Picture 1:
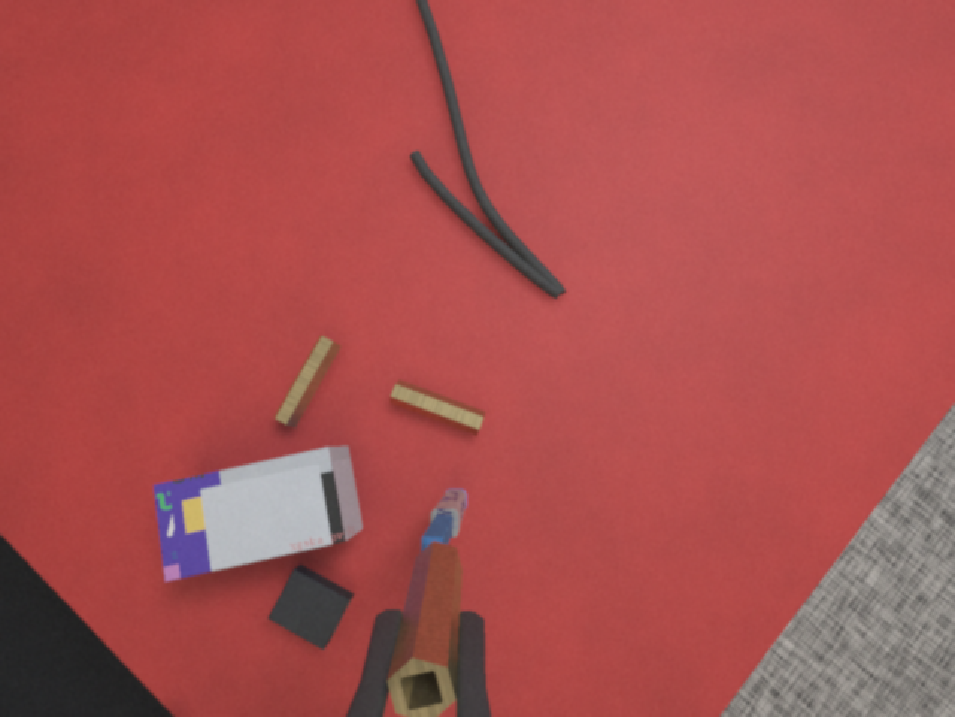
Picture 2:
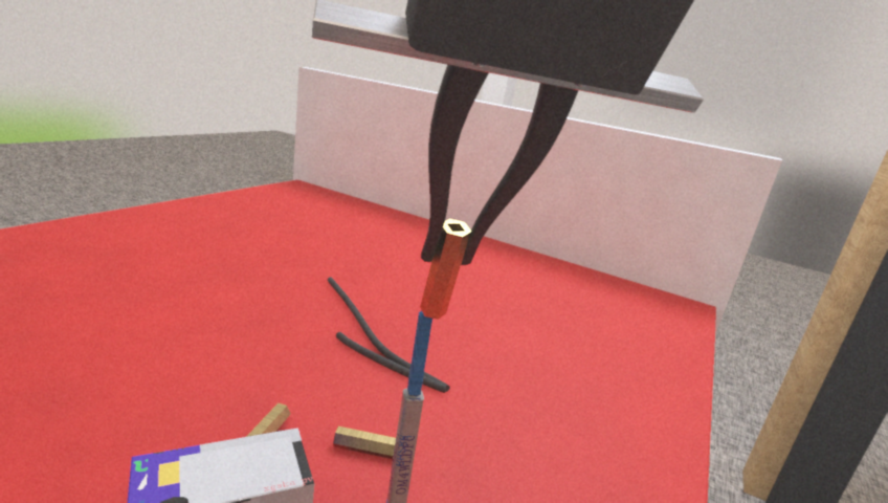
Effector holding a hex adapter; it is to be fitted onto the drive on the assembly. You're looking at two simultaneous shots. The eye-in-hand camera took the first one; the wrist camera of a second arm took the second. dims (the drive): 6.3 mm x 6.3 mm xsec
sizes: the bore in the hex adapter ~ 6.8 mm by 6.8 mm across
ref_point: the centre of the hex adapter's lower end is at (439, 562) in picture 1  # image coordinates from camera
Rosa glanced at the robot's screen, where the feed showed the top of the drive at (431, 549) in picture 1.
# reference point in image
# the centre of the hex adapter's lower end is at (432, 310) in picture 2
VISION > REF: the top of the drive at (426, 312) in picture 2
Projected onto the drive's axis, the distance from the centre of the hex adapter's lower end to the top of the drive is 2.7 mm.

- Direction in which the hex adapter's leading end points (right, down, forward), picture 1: [0.00, -0.11, 0.99]
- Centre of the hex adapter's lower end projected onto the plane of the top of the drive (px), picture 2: (432, 315)
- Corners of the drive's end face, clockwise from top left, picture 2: (420, 309), (430, 310), (432, 315), (422, 314)
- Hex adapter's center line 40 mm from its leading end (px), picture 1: (426, 657)
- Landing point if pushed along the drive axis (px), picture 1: (440, 560)
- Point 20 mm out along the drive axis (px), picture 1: (423, 565)
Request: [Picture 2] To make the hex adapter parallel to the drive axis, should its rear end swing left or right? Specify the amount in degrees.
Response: Left, 5 degrees
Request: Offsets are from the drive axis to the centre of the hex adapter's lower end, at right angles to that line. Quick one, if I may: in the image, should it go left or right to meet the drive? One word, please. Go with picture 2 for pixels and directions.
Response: left
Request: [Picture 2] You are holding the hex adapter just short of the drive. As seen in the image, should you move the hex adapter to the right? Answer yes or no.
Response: No
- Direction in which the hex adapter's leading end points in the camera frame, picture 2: [-0.22, 0.80, 0.56]
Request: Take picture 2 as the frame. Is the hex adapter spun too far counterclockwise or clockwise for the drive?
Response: Counterclockwise
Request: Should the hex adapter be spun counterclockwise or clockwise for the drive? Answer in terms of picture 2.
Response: Clockwise
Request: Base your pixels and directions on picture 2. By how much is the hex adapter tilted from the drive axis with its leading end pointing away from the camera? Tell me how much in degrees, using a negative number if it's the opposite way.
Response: 14
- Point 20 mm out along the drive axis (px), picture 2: (431, 275)
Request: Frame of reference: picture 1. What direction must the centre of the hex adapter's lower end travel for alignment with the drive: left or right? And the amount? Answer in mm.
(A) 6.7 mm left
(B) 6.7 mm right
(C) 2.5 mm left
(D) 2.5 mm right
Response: C
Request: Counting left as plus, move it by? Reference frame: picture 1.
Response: 2.5 mm
